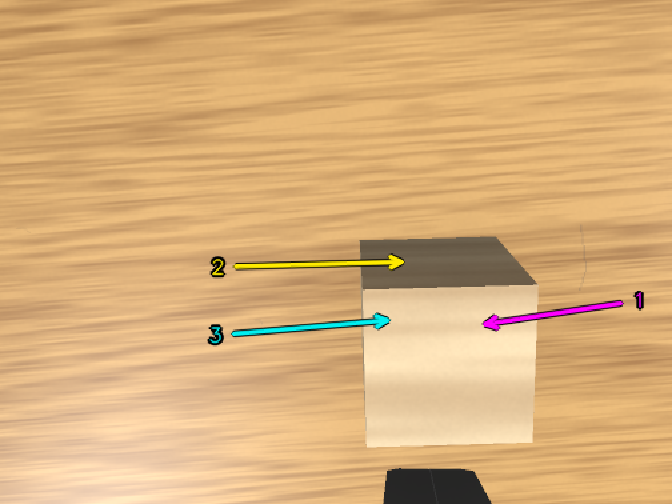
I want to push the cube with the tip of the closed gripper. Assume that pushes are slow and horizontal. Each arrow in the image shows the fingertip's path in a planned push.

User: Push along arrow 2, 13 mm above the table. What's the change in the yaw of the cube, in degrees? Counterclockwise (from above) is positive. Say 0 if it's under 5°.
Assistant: -35
